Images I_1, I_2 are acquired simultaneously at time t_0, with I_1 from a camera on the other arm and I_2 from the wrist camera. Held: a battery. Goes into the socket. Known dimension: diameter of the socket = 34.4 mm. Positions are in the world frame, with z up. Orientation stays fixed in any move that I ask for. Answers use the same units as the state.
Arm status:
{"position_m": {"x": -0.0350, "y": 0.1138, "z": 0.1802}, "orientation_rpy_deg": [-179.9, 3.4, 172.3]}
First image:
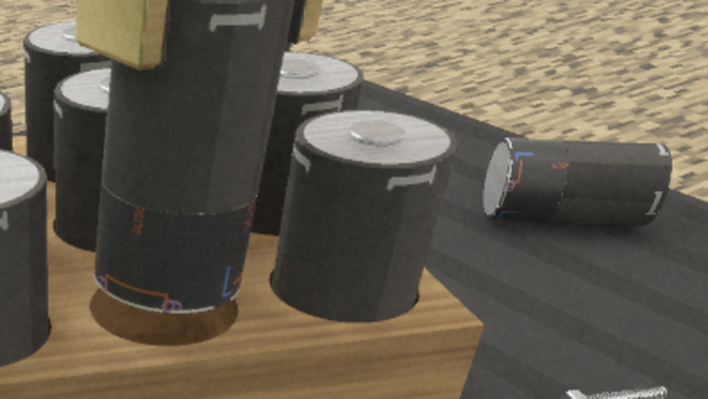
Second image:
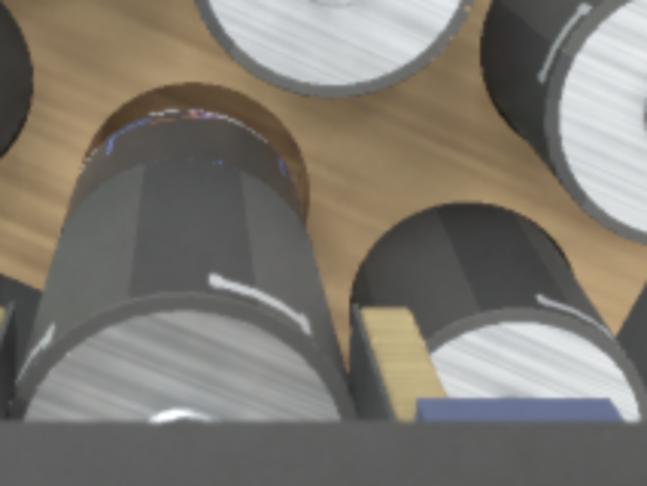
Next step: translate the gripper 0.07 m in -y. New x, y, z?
{"x": -0.0350, "y": 0.0438, "z": 0.1802}
